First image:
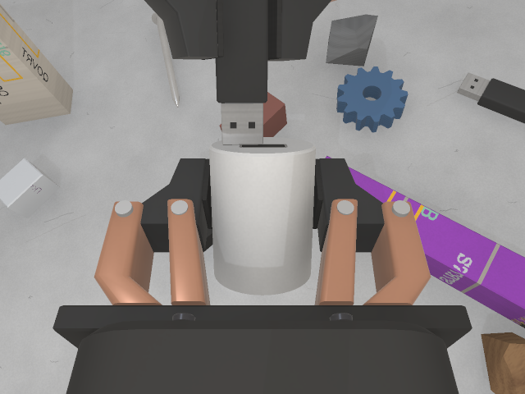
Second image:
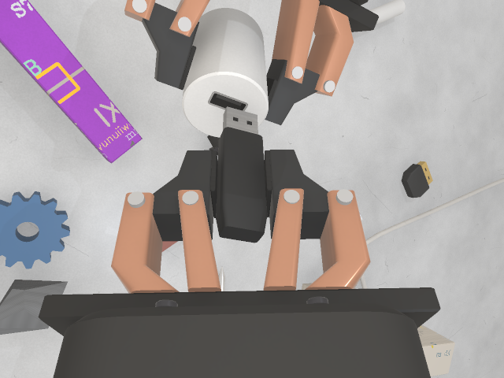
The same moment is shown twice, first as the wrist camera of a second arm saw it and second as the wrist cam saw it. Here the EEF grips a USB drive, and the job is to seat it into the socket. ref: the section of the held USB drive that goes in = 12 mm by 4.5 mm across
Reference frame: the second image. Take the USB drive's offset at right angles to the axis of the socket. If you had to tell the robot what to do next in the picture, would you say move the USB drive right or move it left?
I'd say move it left.
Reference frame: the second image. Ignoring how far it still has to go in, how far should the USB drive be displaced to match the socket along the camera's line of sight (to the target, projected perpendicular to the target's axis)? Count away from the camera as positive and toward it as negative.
-5 mm
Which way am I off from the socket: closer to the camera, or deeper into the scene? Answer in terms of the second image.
Deeper into the scene.
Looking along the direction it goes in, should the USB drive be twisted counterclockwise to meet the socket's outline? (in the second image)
No.
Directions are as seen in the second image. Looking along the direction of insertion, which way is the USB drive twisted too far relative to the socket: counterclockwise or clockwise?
counterclockwise
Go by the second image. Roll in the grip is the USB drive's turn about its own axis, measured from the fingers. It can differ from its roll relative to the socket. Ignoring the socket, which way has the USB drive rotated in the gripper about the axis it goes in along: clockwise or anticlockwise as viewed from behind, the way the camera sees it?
clockwise
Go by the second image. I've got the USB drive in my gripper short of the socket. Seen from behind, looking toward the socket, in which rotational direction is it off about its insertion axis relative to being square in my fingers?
Clockwise
